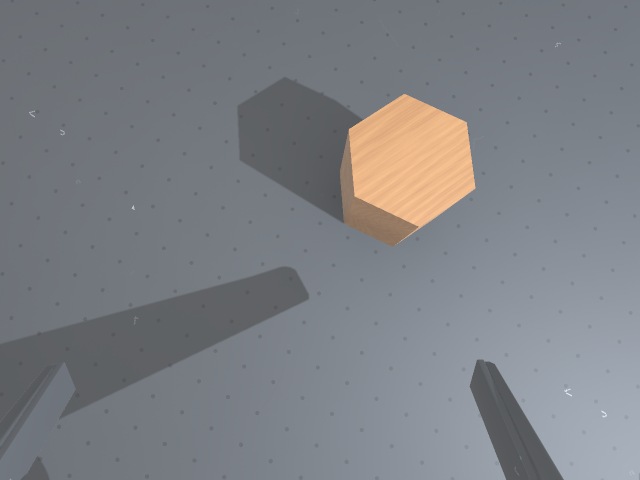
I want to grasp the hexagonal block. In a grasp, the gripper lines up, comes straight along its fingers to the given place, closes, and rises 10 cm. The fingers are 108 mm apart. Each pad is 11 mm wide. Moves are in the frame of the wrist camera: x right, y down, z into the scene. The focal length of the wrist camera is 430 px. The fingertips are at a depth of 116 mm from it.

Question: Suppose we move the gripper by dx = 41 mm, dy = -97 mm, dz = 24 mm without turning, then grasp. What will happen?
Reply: The fingers miss it, and close on air.

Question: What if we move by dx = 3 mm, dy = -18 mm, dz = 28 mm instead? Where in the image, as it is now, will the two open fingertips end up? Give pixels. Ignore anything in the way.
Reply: [129, 293] and [451, 293]

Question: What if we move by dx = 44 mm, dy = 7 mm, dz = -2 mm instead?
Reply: [233, 404] and [638, 401]

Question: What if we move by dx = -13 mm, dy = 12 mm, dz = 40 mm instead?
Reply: [100, 373] and [399, 371]

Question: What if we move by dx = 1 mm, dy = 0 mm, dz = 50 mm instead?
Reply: [149, 333] and [429, 332]
